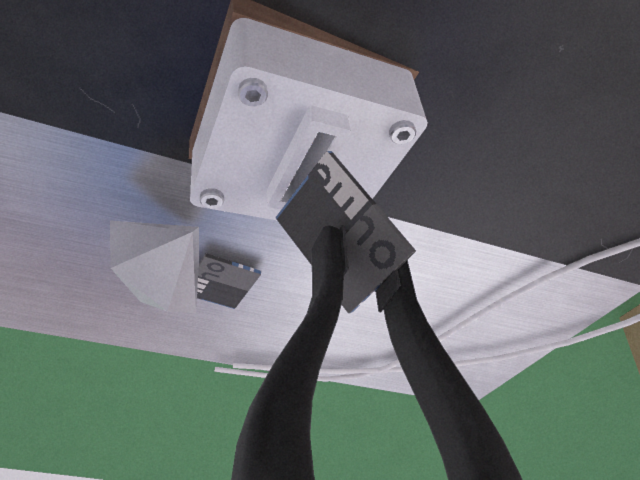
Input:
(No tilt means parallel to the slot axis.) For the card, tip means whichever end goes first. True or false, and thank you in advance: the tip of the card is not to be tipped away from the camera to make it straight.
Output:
False

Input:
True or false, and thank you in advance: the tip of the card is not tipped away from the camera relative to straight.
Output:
True

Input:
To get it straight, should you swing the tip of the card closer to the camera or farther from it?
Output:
farther

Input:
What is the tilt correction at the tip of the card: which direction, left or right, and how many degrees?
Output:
Right, 30°

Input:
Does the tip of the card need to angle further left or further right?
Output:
Further right

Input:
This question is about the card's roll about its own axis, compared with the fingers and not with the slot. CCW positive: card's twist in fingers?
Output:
-15°

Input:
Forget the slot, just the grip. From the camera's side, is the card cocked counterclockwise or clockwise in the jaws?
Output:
clockwise

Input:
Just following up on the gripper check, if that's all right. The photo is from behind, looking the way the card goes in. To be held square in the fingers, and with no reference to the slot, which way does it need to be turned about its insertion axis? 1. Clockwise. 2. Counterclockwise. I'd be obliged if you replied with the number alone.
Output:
2

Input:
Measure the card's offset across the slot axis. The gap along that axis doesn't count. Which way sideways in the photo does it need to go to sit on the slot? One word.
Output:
right

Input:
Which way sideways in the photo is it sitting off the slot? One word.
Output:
left

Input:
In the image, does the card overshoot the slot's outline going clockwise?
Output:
Yes.

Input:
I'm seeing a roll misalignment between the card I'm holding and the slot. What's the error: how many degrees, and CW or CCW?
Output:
15° CW

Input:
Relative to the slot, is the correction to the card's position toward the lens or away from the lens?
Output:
Toward the lens
